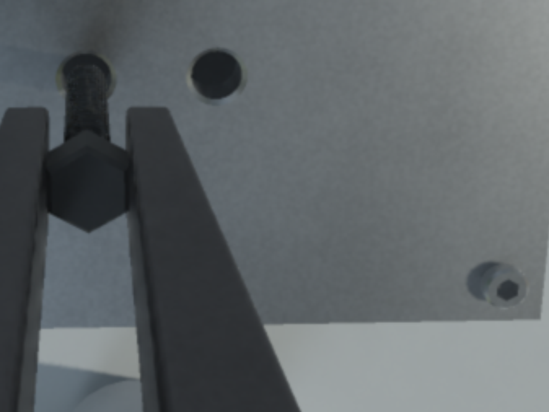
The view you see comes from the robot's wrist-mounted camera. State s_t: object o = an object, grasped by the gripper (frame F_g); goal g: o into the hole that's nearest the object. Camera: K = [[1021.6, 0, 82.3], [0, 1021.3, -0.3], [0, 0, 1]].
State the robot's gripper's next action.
It's lined up and straight, so push it straight in.
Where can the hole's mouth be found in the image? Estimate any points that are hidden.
(86, 79)
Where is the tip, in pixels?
(86, 82)
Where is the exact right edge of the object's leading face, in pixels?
(105, 82)
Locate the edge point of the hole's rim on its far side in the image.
(86, 103)
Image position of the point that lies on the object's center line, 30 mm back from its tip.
(87, 185)
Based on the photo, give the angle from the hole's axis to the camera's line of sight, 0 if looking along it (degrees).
18.8 degrees
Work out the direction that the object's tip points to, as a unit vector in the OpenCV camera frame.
[0.00, -0.25, 0.97]
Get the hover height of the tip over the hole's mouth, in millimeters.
2 mm
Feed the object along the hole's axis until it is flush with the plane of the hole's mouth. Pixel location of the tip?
(86, 78)
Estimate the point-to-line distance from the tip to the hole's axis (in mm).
0 mm
